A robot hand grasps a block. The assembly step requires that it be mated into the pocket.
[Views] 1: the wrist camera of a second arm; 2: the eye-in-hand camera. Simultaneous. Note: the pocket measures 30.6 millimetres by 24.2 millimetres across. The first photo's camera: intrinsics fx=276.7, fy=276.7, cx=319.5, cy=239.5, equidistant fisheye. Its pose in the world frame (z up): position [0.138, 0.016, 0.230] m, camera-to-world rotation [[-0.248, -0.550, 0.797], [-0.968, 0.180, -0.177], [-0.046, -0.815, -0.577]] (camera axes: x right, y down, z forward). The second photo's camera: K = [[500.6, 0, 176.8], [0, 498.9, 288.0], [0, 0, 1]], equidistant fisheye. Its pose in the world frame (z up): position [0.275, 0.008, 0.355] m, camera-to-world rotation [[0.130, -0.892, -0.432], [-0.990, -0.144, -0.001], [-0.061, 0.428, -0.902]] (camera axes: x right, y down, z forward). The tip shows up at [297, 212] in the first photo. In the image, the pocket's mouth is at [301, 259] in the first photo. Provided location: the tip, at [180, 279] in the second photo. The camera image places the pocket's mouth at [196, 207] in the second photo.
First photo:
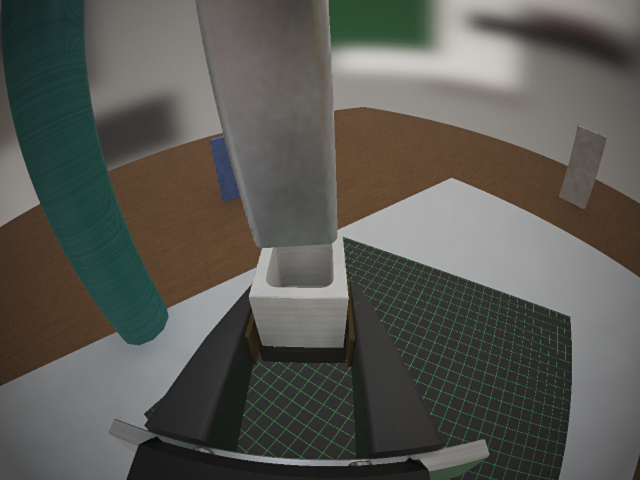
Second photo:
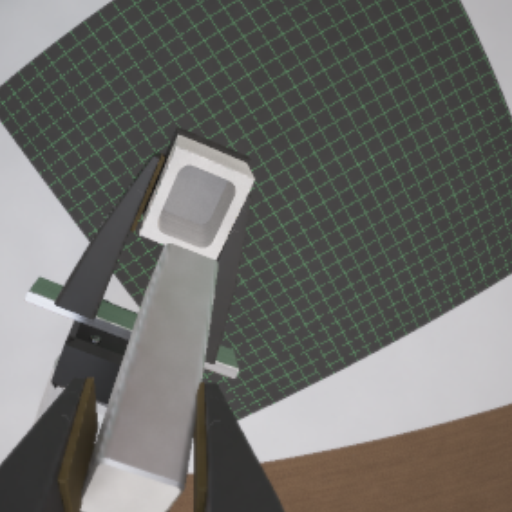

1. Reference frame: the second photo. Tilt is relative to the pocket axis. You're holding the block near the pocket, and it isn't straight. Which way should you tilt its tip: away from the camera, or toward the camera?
away

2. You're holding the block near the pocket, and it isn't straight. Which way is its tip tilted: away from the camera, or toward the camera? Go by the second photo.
toward
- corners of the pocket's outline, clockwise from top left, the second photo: [182, 161], [240, 185], [208, 251], [153, 229]
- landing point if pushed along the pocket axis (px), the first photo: [302, 293]

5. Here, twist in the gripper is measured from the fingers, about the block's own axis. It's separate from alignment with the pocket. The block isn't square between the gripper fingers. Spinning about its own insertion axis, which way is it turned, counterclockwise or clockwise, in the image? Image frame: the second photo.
clockwise

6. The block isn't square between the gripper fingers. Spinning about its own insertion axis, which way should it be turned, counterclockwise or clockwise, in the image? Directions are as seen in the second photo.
counterclockwise
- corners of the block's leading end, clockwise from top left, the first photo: [269, 188], [328, 184], [334, 243], [258, 248]

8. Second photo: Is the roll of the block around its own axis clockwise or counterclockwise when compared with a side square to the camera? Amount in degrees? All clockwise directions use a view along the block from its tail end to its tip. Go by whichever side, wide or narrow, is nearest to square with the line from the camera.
8.7° clockwise
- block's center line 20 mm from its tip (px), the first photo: [287, 144]
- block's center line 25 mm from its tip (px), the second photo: [169, 323]

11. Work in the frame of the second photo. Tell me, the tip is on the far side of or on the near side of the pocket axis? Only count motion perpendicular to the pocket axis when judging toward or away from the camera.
far side
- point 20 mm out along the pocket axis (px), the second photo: [196, 224]

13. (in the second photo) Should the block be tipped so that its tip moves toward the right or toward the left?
Its tip should move toward the left.

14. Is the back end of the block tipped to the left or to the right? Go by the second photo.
left
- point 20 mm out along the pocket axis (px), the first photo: [298, 213]
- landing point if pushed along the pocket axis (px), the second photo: [182, 247]
